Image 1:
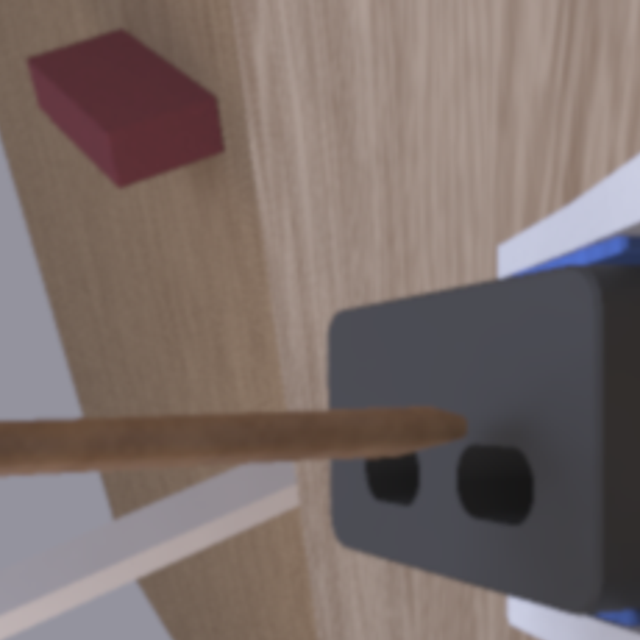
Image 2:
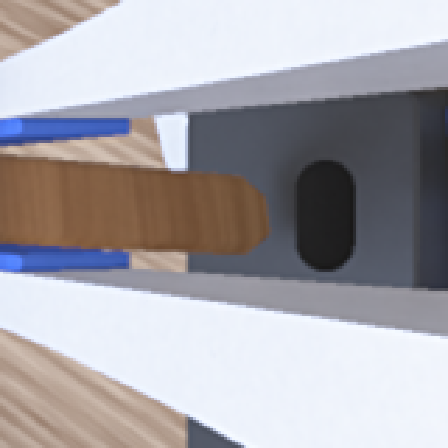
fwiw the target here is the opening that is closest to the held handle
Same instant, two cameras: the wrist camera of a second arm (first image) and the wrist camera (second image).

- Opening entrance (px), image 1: x=492, y=484
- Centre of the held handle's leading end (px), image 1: x=449, y=430
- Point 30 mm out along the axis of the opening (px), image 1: x=167, y=503
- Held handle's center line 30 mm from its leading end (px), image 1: x=118, y=444
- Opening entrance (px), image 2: x=324, y=215
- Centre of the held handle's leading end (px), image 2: x=259, y=216
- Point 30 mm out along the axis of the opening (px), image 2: x=146, y=221
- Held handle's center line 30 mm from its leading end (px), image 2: x=78, y=204
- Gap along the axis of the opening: 0.0043 m
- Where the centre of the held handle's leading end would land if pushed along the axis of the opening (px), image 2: x=282, y=215
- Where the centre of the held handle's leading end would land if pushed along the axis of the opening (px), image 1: x=492, y=428
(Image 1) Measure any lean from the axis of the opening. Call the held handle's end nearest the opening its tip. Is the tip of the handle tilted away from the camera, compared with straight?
Yes
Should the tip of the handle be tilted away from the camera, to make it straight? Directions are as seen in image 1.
No
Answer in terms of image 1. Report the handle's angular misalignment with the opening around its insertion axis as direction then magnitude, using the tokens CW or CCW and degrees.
CCW 10.0
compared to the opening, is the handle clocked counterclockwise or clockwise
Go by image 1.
counterclockwise
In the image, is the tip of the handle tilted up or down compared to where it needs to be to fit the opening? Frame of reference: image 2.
down
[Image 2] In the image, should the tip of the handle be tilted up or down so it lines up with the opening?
up
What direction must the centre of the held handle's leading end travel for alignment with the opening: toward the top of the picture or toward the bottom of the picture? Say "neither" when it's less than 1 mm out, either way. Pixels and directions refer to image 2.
neither
